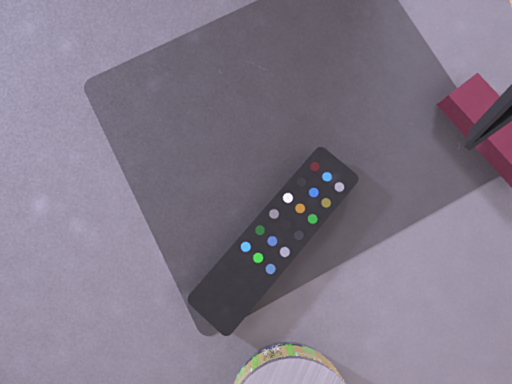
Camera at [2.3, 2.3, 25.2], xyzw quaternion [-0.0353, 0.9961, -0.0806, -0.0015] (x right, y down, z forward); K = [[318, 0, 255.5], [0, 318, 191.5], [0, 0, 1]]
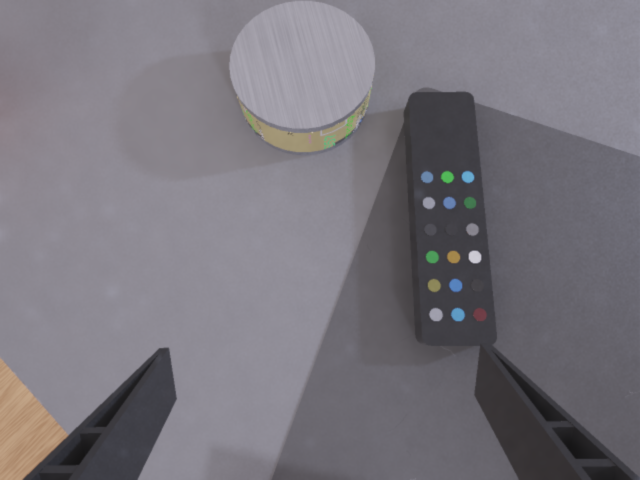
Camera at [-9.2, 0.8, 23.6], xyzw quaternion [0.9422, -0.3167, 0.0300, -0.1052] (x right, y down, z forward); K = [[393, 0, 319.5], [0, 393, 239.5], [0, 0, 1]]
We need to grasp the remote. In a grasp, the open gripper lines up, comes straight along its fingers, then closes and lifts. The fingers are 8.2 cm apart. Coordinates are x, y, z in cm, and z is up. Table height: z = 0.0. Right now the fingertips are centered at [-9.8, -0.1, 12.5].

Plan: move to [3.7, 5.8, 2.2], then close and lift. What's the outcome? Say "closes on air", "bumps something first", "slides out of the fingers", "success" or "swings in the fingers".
closes on air
